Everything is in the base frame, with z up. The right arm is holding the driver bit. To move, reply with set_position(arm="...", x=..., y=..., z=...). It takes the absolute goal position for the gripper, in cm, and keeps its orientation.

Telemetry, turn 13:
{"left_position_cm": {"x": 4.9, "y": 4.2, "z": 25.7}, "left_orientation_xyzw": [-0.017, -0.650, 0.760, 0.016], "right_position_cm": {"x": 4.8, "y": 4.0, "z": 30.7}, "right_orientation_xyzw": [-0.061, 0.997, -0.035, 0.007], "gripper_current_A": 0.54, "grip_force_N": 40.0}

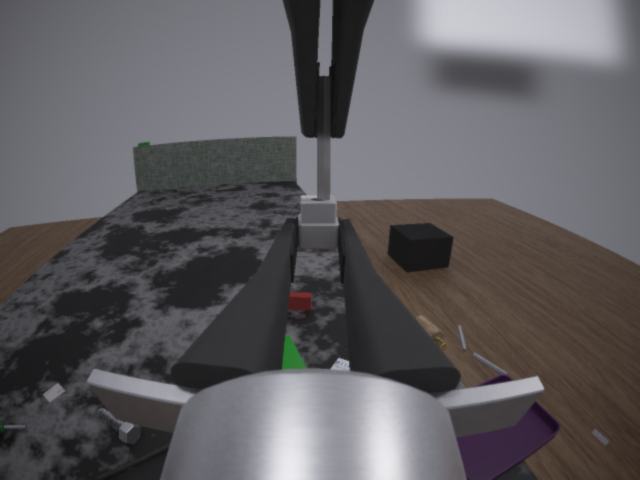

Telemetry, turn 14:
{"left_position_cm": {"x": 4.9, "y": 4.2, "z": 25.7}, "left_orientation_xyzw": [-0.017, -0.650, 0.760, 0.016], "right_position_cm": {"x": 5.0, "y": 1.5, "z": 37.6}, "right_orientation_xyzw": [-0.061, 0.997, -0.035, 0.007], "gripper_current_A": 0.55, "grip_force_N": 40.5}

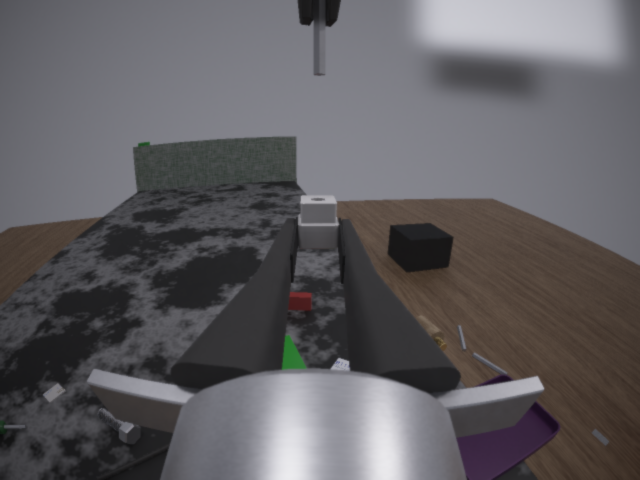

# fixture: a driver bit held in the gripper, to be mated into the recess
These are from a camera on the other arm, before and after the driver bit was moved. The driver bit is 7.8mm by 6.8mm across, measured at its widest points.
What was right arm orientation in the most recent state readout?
[-0.061, 0.997, -0.035, 0.007]
